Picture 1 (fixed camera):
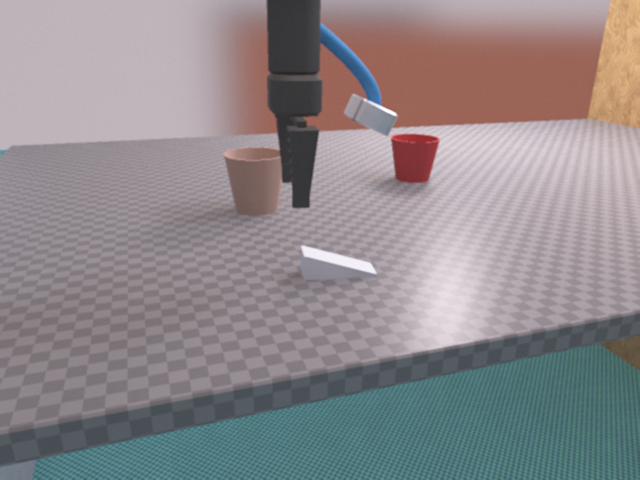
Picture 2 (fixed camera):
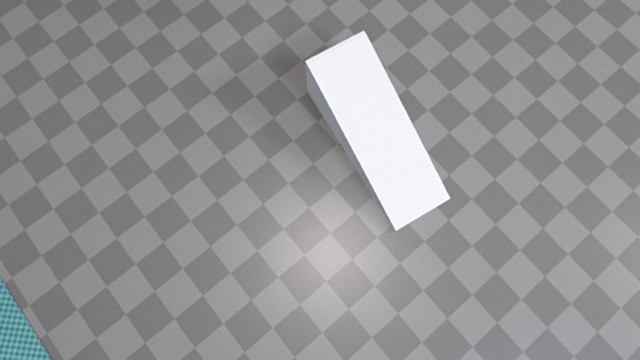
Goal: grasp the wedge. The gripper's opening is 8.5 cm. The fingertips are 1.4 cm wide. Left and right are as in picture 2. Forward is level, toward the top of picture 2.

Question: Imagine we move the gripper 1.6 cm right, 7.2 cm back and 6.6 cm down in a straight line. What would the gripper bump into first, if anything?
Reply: Nothing
